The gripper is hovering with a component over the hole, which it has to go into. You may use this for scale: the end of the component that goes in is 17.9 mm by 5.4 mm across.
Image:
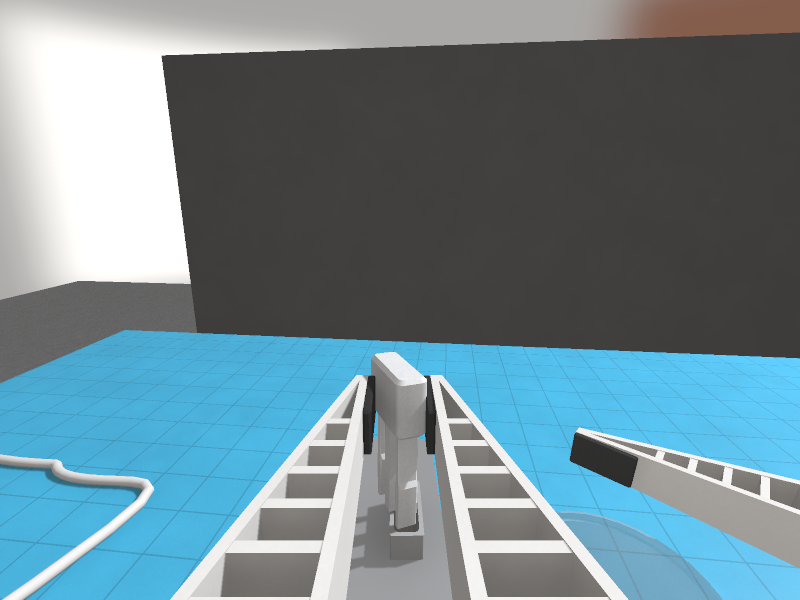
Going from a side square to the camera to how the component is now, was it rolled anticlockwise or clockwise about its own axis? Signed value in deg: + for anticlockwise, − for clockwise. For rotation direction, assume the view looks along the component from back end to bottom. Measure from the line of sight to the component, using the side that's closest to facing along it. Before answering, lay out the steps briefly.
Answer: Across its bottom, its midline runs from (386, 509) to (404, 504)
Square to the camera, that would run from (386, 506) to (405, 507)
So it's rolled about 22° anticlockwise
Answer: 22
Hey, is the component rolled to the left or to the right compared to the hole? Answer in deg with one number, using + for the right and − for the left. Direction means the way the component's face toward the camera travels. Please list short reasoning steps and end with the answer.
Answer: Across its bottom, its midline runs from (386, 509) to (404, 504)
Matched to the hole, that would run from (386, 506) to (405, 506)
So it's rolled about 21° to the right
Answer: 21
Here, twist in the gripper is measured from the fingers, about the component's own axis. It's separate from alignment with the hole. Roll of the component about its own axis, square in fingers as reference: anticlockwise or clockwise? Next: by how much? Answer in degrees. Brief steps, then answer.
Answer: Across its bottom, its midline runs from (386, 509) to (404, 504)
Square in the fingers, that would run from (386, 506) to (405, 507)
So it's rolled about 22° anticlockwise
Answer: Anticlockwise, 22 degrees
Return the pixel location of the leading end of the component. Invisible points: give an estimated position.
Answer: (395, 506)
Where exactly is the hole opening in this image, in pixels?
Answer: (405, 505)
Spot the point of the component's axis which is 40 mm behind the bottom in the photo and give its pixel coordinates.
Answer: (397, 374)
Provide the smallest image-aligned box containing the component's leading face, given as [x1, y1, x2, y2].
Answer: [377, 487, 416, 529]
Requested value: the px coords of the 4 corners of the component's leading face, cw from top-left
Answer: (377, 491), (394, 487), (416, 523), (397, 529)
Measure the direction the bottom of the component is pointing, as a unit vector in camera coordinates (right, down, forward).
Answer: [-0.01, 0.98, 0.22]
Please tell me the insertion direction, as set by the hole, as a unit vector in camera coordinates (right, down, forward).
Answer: [0.00, 0.97, 0.26]
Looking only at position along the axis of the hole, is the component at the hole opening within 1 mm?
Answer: Yes
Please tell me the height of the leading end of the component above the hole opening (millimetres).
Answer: 0.4 mm
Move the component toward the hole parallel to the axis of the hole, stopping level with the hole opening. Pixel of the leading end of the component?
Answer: (395, 508)
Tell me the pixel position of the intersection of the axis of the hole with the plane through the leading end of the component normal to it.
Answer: (405, 504)
